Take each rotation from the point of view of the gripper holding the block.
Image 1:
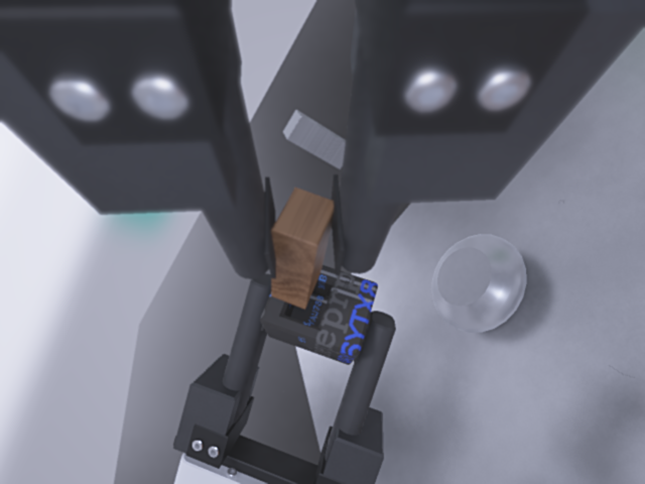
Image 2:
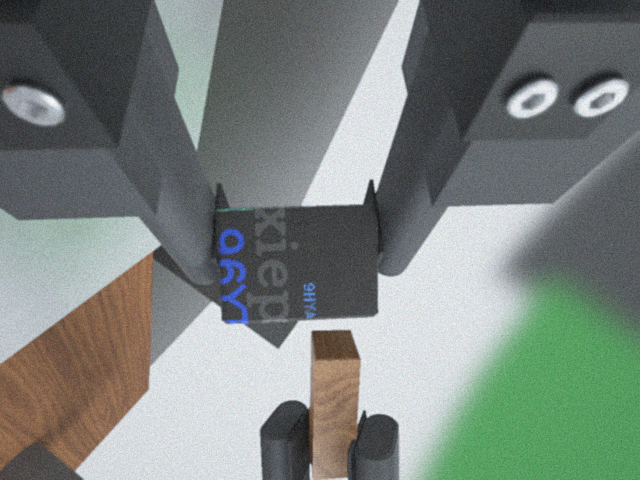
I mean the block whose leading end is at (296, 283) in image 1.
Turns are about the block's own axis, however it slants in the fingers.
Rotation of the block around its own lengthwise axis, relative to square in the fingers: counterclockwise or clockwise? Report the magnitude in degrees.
23° clockwise
